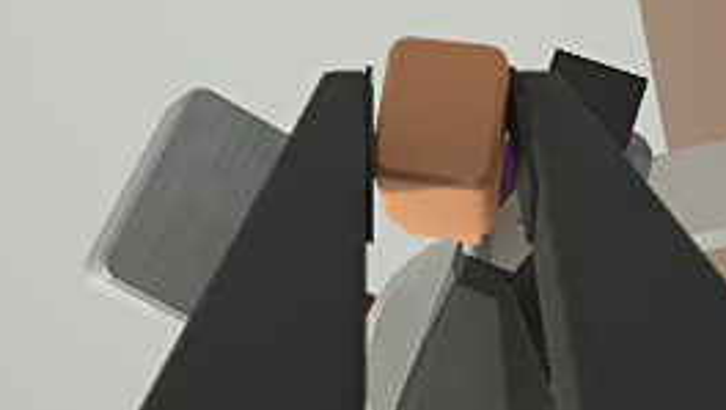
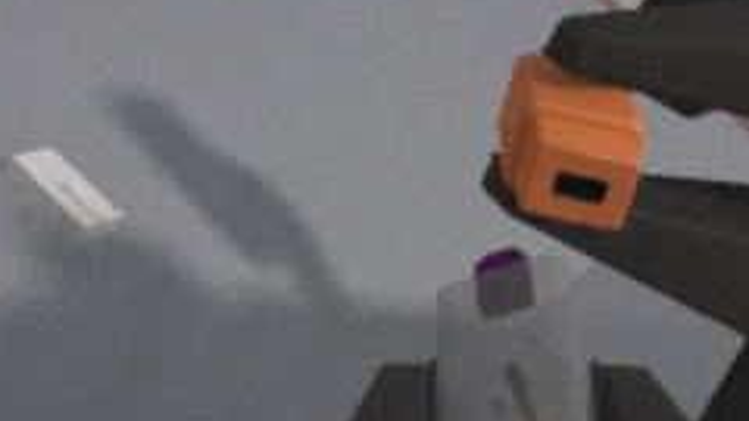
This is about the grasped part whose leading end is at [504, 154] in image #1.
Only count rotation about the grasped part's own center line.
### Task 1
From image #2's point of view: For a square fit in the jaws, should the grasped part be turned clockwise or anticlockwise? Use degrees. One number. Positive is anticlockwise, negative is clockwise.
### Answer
-20

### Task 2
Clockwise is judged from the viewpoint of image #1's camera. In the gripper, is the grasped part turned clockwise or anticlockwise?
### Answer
Clockwise

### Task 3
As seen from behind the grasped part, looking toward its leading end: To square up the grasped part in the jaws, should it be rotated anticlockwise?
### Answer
No
